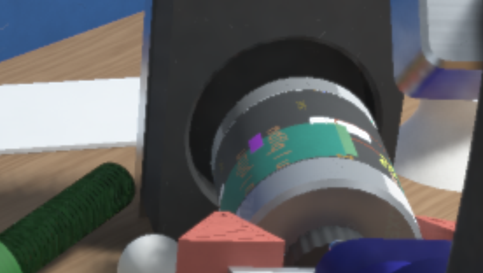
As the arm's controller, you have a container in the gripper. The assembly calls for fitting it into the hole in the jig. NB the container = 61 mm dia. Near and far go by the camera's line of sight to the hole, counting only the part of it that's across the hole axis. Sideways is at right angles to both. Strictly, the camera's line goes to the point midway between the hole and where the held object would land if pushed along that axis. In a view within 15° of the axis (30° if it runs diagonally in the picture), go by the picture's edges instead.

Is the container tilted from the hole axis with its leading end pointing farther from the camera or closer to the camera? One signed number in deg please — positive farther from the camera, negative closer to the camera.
4
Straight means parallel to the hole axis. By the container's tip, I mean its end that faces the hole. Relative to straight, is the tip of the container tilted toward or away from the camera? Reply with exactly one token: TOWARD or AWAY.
AWAY
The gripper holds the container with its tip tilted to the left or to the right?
The tip is tilted to the right.
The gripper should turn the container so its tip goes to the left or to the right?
So the tip goes to the left.
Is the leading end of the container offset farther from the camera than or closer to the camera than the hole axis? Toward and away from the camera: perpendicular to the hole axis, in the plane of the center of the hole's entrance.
Farther
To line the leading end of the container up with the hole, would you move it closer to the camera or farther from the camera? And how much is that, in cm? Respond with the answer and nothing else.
Closer, 0.4 cm
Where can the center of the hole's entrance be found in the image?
[283, 132]
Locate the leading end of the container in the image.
[293, 153]
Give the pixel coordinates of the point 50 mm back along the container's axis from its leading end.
[311, 211]
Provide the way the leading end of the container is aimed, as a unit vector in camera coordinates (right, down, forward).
[0.05, -0.53, 0.85]
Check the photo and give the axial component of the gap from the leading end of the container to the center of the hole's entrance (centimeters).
1.1 cm
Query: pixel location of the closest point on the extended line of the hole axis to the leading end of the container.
[290, 143]
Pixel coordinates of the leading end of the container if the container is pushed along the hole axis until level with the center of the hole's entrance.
[286, 142]
